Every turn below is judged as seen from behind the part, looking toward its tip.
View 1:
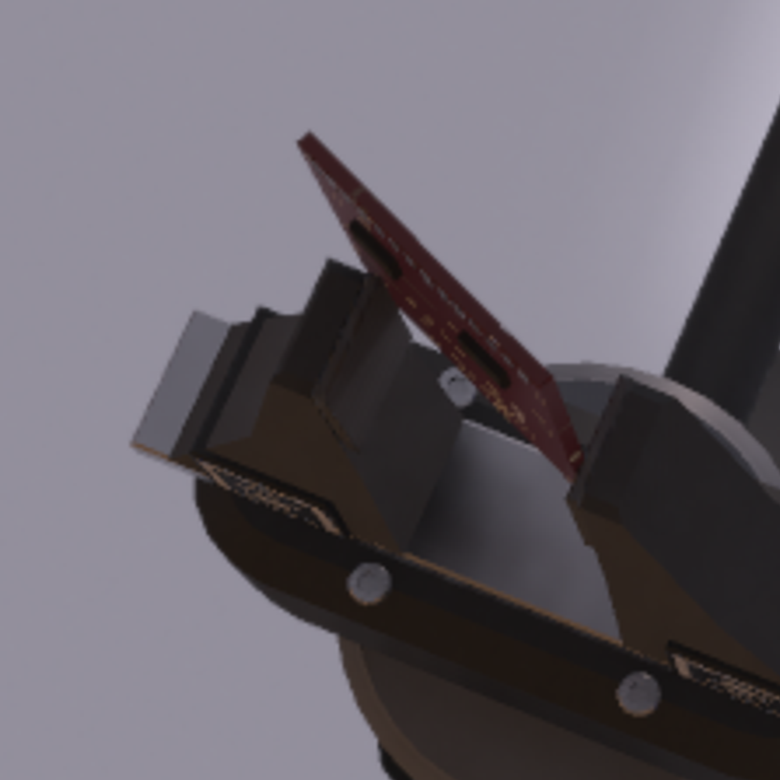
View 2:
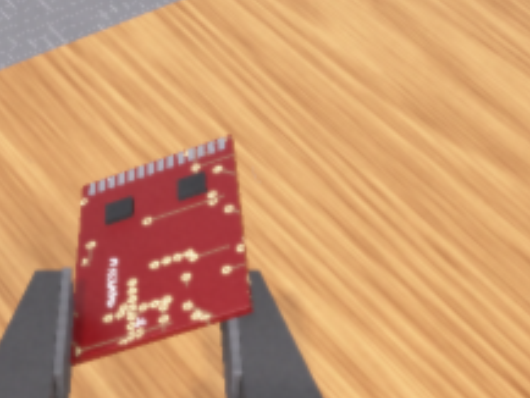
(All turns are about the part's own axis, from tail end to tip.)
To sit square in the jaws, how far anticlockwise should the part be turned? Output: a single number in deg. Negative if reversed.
-23
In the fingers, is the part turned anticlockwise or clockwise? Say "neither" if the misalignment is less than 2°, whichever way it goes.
Anticlockwise
